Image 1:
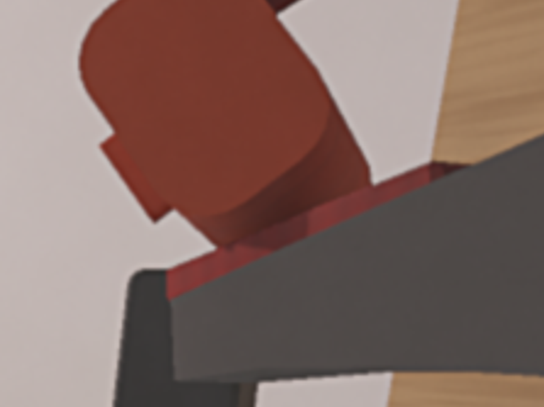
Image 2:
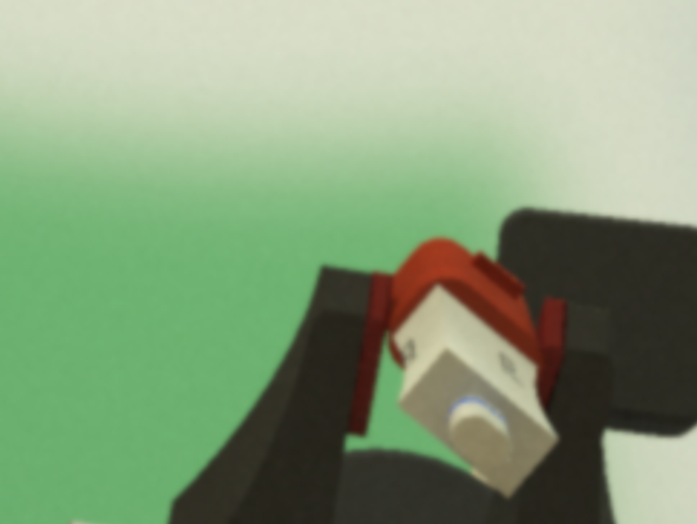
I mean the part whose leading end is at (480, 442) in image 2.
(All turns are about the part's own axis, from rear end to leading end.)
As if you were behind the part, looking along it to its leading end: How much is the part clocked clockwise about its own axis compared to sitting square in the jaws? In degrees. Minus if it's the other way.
-32
